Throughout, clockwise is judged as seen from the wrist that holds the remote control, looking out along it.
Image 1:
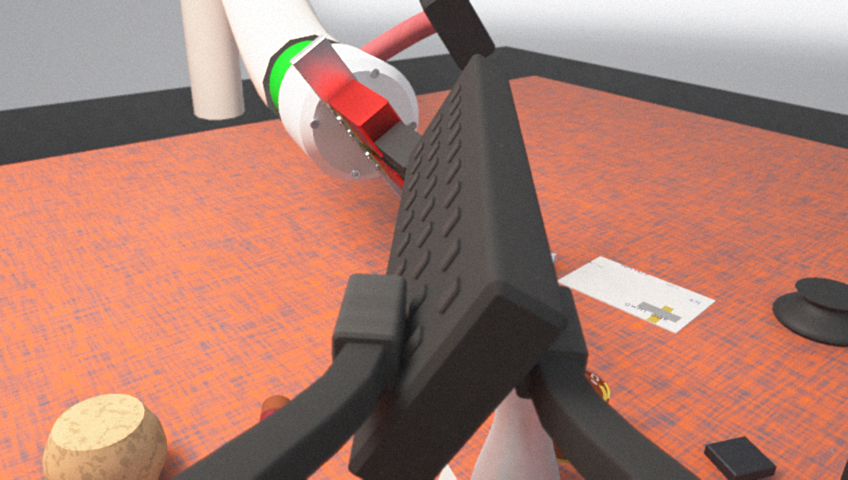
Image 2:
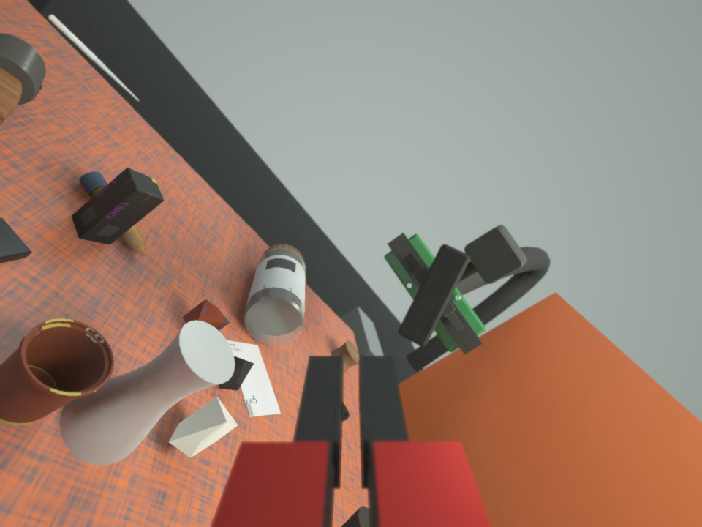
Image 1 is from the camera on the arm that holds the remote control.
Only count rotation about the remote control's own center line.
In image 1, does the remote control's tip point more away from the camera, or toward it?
Away
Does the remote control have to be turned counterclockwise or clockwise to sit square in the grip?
Counterclockwise
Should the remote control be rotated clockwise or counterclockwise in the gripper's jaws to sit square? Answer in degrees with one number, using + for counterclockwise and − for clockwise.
29
